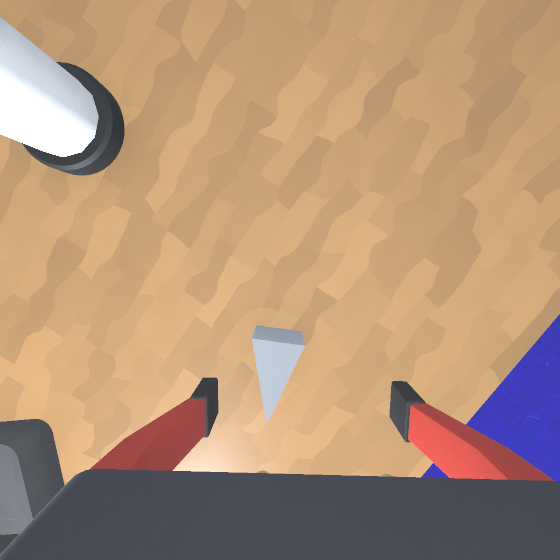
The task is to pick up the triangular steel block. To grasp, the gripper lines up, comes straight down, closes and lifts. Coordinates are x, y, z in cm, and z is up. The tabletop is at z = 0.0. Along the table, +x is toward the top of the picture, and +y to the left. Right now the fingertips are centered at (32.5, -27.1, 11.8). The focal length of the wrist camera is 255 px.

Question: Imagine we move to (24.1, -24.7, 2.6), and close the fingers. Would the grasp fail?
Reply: Yes.

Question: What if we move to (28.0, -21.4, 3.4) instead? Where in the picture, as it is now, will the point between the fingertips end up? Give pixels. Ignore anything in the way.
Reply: (234, 390)

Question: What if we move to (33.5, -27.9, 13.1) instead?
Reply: (322, 394)

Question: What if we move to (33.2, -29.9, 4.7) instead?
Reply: (331, 342)

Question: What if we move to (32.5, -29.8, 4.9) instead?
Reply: (330, 350)

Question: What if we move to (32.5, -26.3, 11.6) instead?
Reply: (290, 395)

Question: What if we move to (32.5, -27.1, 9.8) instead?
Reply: (301, 379)

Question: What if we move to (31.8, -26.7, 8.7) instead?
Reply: (295, 381)

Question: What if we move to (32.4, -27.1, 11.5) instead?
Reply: (303, 394)
